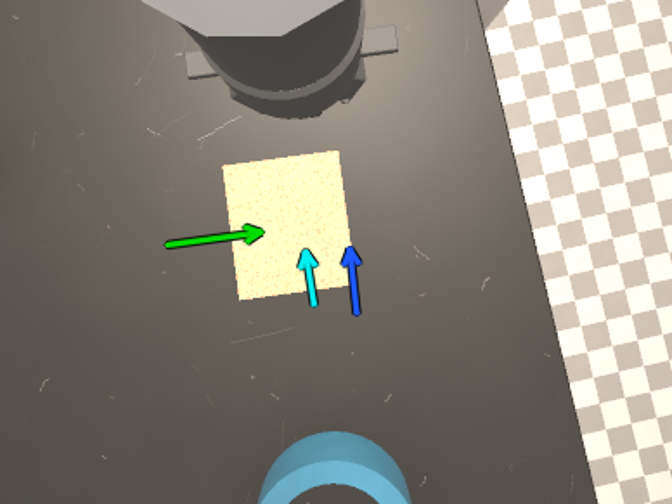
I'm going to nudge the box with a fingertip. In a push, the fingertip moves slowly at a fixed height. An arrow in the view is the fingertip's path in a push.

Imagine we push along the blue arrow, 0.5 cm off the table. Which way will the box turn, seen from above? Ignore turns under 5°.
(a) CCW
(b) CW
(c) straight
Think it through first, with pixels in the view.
The push goes from [356, 313] to [349, 249].
In the view, it goes mostly up.
The center of mass is at [295, 222]. Projected to the push's height, it's at [299, 220].
The push's line passes right of the center of mass.
Pushing up, right of the center of mass, turns it counterclockwise.
Answer: a
